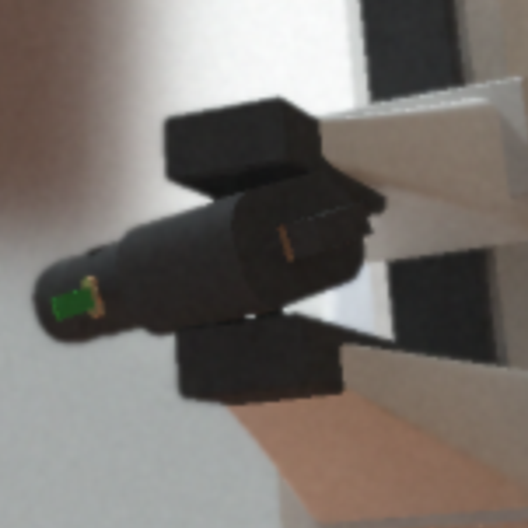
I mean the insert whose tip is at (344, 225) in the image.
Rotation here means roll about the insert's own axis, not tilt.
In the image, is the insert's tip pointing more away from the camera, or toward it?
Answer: toward
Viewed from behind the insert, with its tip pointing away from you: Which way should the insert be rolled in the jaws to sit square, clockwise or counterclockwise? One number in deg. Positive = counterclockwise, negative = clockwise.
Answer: 17
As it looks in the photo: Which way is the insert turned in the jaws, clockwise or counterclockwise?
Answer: counterclockwise
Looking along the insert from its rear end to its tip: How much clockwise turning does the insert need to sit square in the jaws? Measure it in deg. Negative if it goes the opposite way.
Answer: -17
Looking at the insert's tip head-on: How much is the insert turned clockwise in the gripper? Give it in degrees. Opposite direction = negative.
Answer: -17
